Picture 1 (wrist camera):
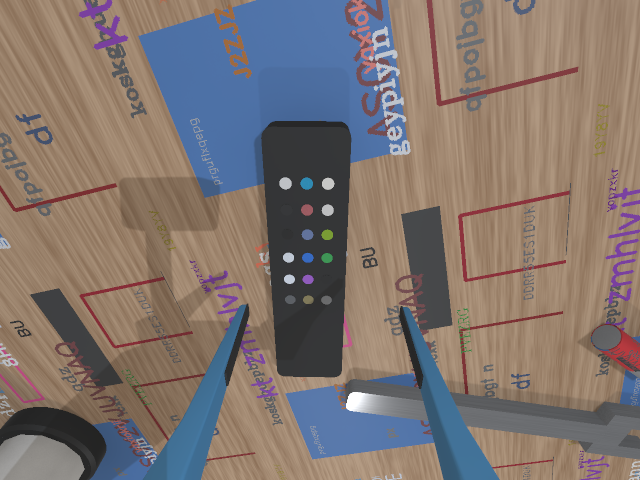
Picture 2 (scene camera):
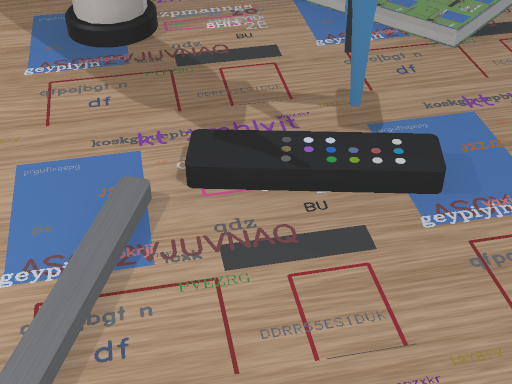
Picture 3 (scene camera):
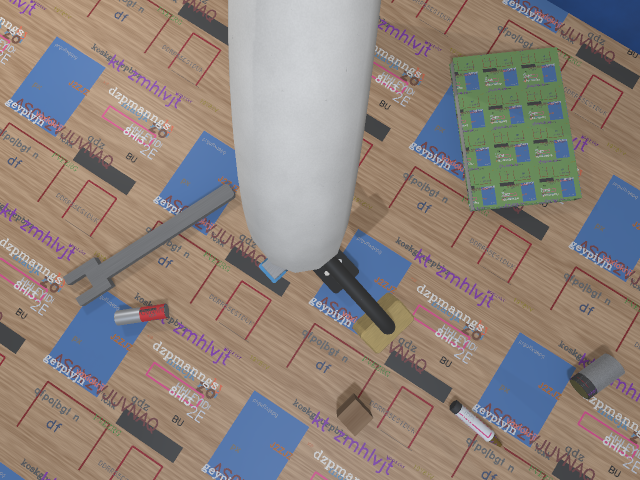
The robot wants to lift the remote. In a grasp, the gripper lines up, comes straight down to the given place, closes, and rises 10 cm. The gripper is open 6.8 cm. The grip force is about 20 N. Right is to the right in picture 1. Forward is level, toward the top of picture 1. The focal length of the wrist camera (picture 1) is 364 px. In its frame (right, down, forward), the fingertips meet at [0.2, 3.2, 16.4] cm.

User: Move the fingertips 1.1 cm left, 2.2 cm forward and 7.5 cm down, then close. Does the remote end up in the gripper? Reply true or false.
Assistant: true

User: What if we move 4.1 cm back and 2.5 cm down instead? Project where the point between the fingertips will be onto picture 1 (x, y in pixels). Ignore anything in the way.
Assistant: [324, 340]

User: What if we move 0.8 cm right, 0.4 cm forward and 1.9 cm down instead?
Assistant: [340, 279]
